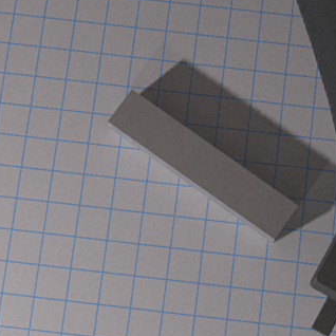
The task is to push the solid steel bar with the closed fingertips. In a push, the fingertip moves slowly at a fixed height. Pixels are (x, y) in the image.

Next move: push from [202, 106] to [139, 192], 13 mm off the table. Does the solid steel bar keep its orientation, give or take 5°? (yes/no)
no
